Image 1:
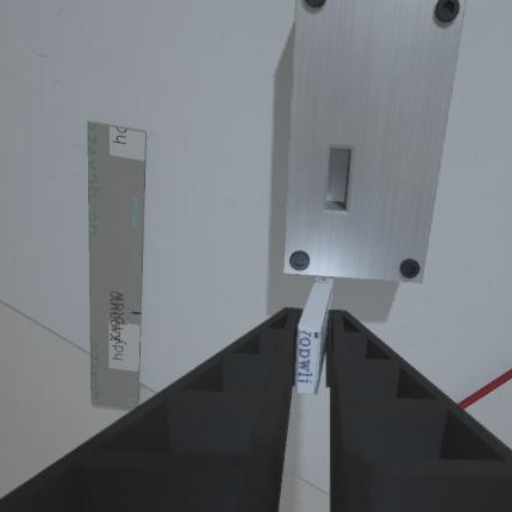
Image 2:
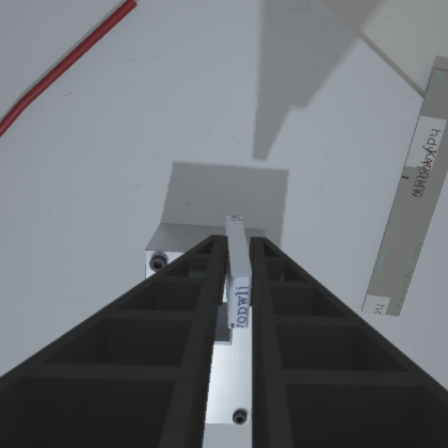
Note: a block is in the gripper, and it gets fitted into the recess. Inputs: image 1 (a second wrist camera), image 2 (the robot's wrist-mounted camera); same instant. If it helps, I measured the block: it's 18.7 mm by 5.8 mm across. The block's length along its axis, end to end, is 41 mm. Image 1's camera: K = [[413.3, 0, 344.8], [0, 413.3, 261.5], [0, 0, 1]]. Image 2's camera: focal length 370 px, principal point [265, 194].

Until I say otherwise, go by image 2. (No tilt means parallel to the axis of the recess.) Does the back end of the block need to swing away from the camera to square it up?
No

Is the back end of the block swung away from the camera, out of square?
Yes

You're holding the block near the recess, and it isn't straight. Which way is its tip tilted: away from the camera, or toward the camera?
toward

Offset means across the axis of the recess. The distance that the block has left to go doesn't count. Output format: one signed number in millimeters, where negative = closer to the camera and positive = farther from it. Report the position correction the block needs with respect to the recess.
41.9

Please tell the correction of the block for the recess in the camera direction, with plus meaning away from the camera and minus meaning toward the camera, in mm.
+41.9 mm

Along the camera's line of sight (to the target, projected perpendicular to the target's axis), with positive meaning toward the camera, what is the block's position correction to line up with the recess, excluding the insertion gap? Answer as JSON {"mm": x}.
{"mm": -41.9}

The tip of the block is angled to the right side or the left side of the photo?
It is angled to the left side.

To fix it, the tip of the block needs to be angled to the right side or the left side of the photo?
It needs to be angled to the right side.

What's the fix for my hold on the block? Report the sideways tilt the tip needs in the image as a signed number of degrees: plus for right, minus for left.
5°
